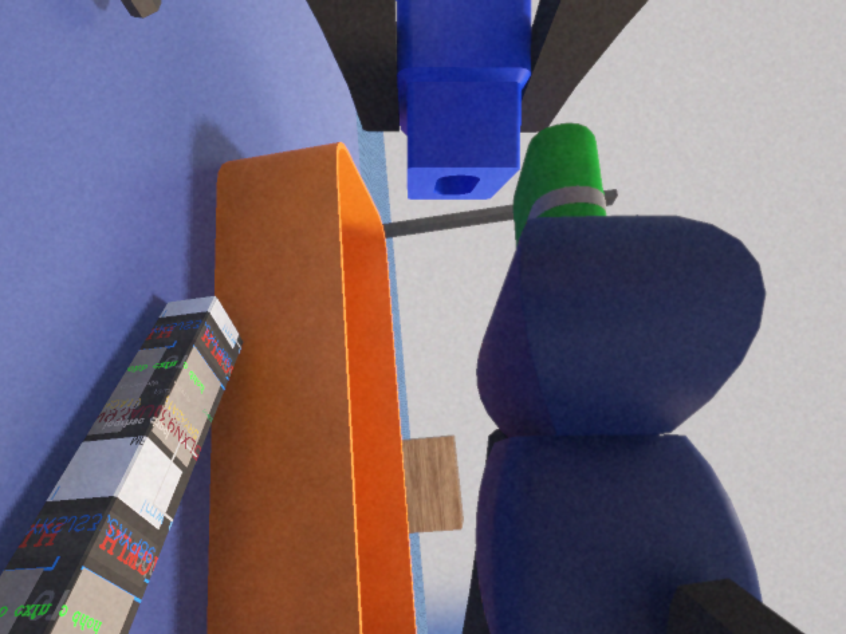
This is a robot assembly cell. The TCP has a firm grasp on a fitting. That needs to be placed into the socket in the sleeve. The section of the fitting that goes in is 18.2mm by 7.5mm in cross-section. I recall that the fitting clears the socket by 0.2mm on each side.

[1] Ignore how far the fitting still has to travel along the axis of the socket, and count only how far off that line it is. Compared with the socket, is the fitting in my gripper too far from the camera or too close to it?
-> It's too close to the camera.

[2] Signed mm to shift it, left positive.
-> 14.0 mm

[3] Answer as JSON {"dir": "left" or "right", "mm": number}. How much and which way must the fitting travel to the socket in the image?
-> {"dir": "left", "mm": 14.0}

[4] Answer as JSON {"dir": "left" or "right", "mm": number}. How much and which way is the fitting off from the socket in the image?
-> {"dir": "right", "mm": 14.0}

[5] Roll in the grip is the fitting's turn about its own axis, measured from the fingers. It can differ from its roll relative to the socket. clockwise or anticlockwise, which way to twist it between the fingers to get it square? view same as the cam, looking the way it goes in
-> clockwise

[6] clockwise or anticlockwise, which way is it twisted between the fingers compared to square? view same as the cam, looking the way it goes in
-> anticlockwise

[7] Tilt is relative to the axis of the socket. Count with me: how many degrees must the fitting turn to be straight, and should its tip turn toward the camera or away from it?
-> 21 degrees, toward the camera.

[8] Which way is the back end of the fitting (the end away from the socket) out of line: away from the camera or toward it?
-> Toward it

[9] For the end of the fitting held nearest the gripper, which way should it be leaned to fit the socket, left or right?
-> left

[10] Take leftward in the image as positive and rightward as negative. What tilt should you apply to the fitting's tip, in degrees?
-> -3°

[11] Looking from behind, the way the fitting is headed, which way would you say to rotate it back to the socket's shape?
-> Clockwise.

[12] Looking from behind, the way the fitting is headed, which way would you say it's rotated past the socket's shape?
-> Counterclockwise.

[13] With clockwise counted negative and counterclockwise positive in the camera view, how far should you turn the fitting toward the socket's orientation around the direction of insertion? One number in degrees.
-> -3°
